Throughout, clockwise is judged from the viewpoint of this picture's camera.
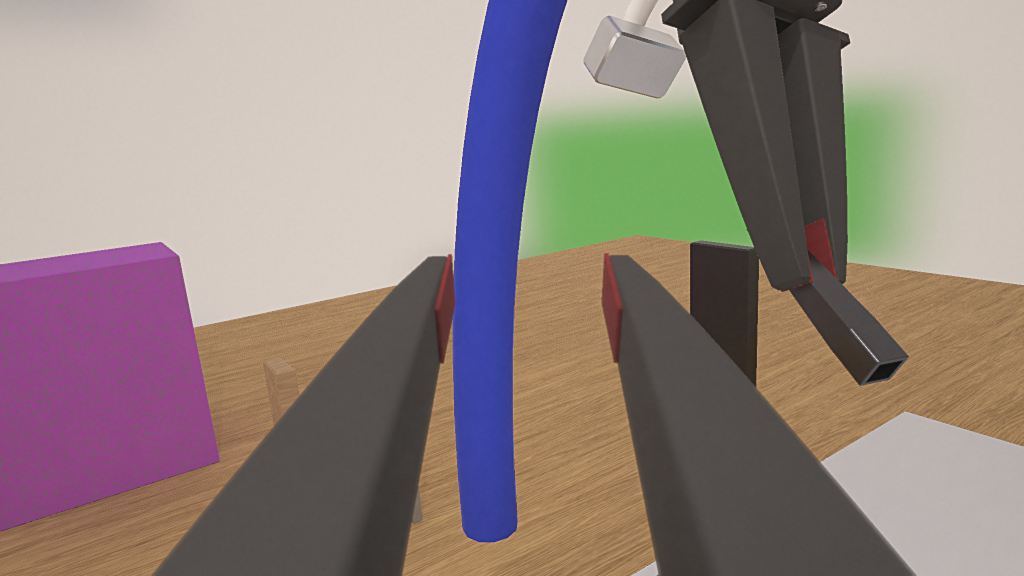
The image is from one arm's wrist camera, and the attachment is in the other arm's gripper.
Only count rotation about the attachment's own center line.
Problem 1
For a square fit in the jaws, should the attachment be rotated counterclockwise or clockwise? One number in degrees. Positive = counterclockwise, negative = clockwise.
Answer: -16
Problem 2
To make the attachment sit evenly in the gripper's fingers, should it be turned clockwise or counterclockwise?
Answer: clockwise
